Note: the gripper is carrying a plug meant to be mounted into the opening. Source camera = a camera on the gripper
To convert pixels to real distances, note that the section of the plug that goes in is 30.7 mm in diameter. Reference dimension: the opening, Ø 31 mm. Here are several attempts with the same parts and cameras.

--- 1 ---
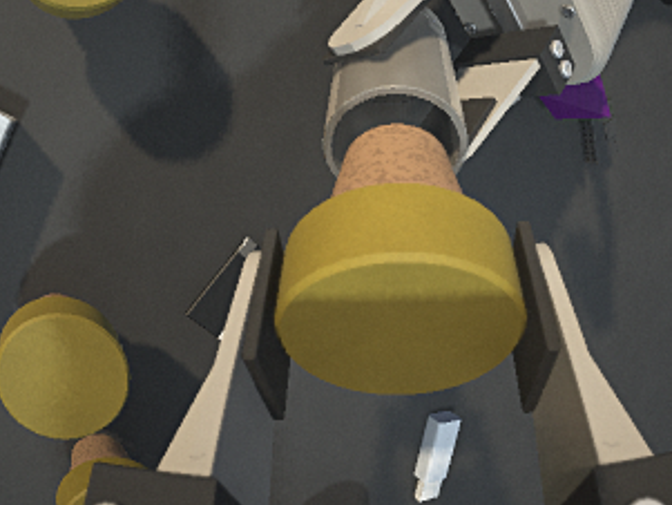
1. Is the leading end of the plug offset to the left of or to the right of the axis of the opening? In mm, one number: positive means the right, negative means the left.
0.0
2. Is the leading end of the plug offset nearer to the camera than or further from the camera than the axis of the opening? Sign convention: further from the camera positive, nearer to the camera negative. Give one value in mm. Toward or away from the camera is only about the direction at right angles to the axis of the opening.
0.0
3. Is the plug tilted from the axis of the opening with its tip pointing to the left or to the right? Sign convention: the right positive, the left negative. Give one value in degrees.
0
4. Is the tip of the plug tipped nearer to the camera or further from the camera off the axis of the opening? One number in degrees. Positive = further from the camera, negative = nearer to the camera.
0
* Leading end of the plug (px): (396, 167)

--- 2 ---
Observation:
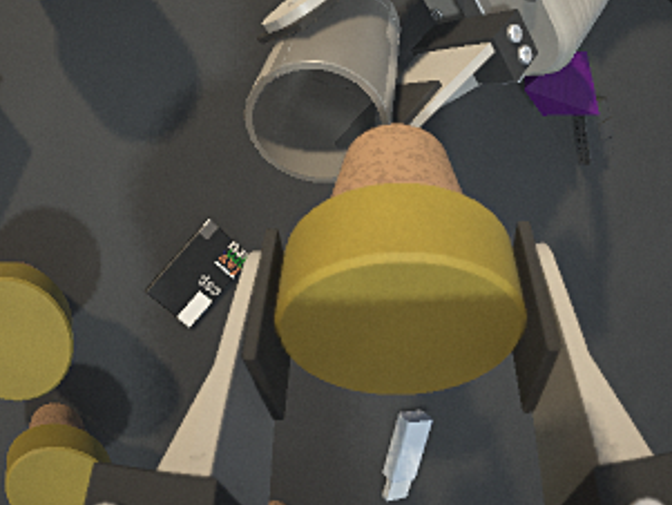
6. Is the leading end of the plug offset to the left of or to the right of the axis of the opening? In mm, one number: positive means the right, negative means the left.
19.9
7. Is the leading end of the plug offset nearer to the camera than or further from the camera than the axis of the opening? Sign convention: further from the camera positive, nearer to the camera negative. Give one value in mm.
2.7
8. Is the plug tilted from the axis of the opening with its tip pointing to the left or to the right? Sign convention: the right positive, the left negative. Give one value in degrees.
-4
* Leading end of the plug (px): (396, 167)

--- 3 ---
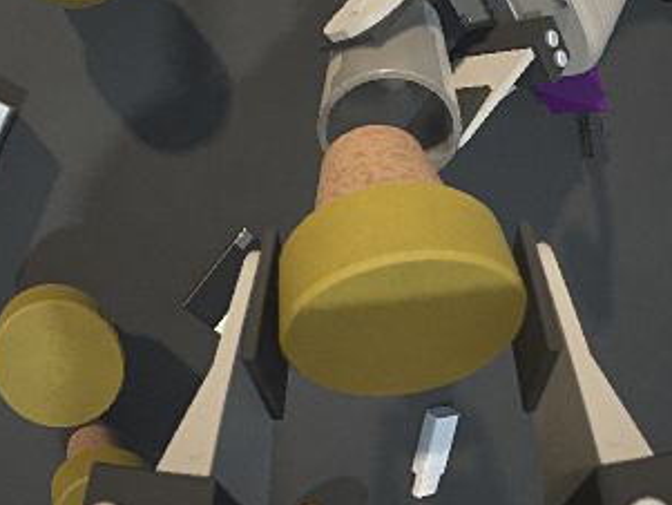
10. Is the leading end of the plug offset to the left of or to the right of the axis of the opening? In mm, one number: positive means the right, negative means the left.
-3.7
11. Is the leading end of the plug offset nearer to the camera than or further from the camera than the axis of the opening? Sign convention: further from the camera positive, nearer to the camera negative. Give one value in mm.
2.5
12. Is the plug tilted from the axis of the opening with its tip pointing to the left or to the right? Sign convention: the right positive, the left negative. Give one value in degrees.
-8
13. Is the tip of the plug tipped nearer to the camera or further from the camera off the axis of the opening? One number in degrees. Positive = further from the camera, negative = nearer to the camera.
0
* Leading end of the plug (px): (373, 168)

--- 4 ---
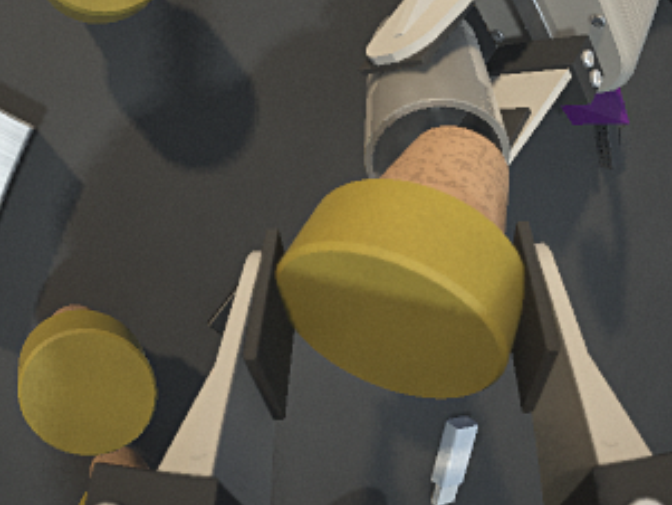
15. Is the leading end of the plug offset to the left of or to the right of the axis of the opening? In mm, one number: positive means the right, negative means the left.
4.4
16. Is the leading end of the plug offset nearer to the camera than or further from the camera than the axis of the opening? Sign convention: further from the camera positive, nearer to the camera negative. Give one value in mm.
-1.0
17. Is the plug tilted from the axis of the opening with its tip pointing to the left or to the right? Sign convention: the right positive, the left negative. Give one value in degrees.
21
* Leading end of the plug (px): (457, 170)

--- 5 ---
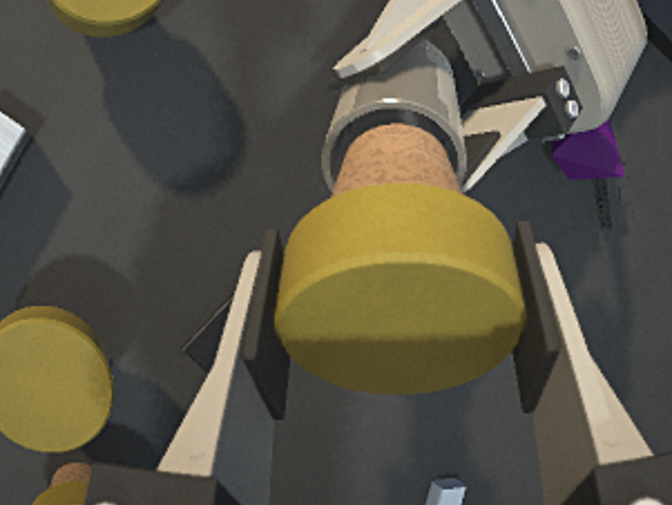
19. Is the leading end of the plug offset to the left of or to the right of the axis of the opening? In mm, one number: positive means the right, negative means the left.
0.5
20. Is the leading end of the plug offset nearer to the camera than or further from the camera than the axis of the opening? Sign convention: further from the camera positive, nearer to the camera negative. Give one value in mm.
-2.6
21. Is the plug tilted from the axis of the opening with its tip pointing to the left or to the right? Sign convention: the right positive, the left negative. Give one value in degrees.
-4
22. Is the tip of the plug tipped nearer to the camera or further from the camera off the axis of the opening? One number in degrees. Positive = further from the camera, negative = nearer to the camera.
-9
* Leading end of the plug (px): (396, 167)

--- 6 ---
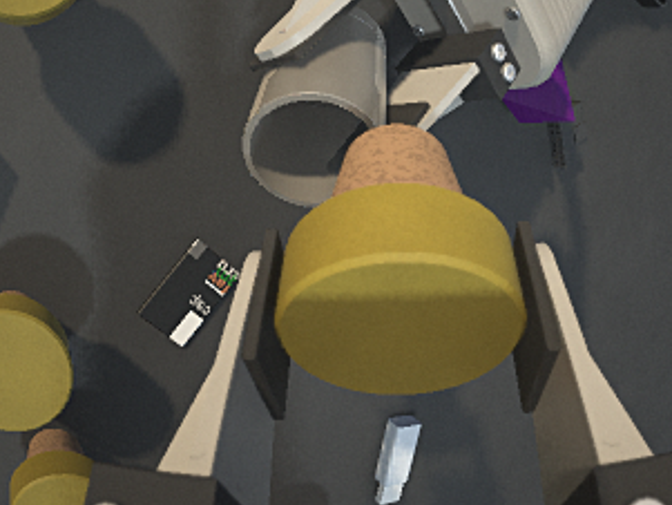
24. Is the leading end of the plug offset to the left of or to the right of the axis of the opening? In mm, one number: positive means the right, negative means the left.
19.5
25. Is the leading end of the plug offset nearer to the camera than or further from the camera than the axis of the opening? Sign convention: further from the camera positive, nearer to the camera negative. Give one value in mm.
-2.4
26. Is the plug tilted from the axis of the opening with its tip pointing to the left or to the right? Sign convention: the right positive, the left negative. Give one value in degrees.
0
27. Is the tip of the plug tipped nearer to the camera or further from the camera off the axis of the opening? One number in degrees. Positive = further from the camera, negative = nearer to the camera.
0
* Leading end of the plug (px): (396, 167)

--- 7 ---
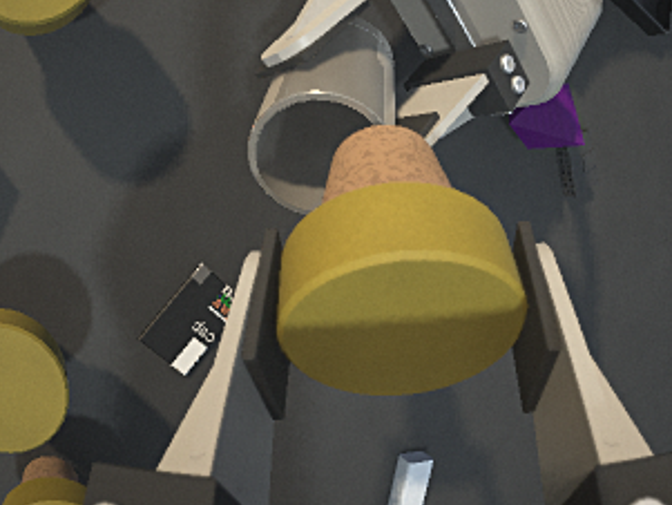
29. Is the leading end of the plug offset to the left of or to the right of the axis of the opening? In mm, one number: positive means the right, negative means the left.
14.6
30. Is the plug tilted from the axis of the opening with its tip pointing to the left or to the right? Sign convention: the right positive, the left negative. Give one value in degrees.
-5
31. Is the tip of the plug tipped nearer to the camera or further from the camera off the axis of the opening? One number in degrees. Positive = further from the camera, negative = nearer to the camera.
-4
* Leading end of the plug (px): (383, 168)

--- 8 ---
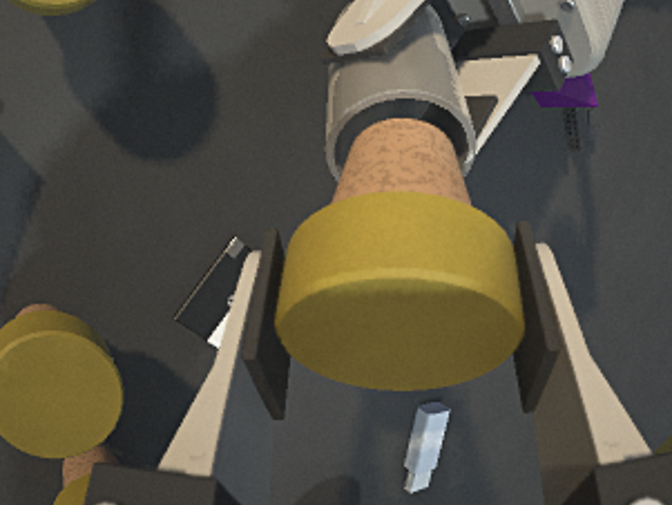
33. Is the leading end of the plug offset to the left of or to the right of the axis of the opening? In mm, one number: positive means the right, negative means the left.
0.0
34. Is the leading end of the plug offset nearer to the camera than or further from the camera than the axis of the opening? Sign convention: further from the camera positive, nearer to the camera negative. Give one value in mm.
0.0
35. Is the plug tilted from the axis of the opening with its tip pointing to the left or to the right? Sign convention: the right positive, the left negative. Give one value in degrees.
5
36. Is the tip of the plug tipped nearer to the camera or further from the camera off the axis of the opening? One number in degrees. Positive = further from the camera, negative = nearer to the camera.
-2
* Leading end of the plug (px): (402, 159)
